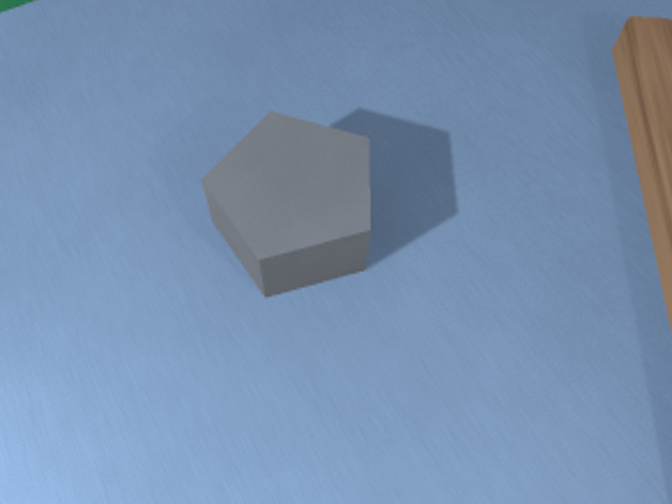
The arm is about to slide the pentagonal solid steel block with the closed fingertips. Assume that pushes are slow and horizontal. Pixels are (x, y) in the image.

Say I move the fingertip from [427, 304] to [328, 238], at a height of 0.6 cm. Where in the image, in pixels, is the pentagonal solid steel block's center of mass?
[295, 203]

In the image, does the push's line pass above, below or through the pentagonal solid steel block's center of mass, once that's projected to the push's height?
Through it

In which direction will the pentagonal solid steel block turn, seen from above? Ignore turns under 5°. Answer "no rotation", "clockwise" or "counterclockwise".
no rotation
